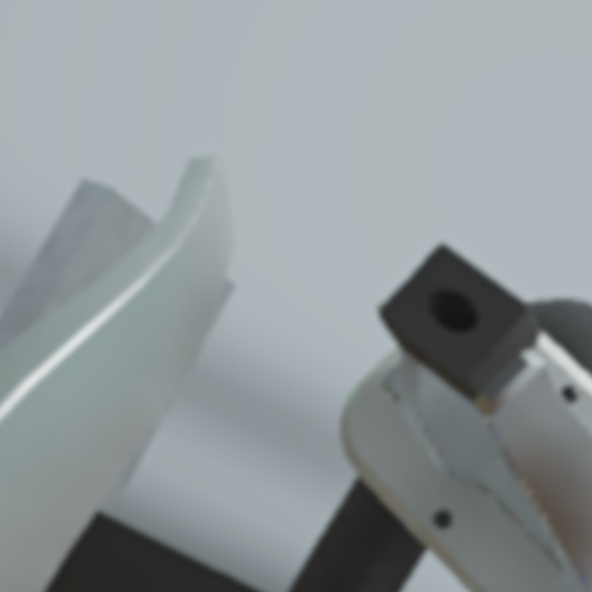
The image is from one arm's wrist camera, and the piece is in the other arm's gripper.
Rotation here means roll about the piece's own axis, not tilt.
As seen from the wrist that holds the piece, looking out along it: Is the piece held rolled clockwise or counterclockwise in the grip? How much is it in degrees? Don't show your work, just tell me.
clockwise, 6°
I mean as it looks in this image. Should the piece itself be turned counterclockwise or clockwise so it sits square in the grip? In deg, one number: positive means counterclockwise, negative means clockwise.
-6
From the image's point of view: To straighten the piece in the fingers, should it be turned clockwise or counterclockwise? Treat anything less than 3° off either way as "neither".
clockwise
